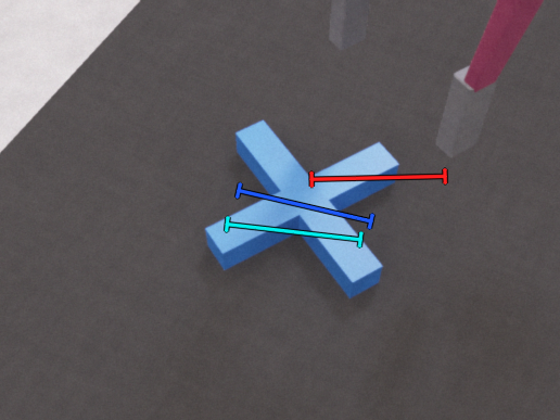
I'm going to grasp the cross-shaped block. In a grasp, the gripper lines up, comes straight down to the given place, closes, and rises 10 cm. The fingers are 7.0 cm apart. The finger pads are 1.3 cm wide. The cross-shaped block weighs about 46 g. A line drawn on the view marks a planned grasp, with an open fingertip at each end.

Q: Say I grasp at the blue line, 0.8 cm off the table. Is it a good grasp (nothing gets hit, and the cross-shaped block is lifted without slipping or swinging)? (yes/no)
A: yes
